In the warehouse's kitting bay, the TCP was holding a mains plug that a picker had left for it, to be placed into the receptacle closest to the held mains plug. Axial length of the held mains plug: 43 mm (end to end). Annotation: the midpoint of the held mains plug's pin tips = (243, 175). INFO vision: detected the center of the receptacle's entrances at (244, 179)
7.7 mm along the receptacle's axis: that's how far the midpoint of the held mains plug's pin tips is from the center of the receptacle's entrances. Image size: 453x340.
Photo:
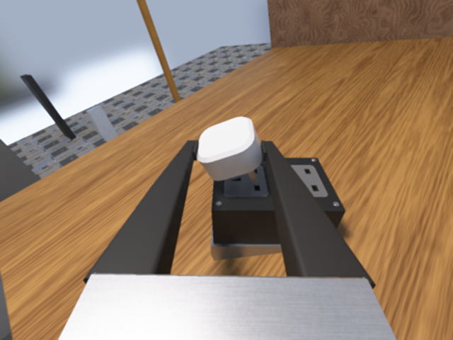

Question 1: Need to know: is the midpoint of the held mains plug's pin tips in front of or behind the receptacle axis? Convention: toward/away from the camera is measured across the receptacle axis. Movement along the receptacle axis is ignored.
in front
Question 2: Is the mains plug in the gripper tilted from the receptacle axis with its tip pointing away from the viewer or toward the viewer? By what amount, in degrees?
away, 8 degrees
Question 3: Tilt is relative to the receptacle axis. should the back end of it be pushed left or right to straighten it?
right
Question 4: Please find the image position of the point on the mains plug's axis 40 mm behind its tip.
(224, 138)
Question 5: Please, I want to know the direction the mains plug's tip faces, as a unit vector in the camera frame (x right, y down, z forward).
[0.39, 0.66, 0.64]
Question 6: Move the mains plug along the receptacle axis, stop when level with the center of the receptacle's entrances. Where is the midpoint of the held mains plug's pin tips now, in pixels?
(243, 182)
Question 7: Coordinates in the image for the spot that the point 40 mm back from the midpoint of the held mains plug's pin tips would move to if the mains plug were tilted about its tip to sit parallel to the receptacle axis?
(246, 132)
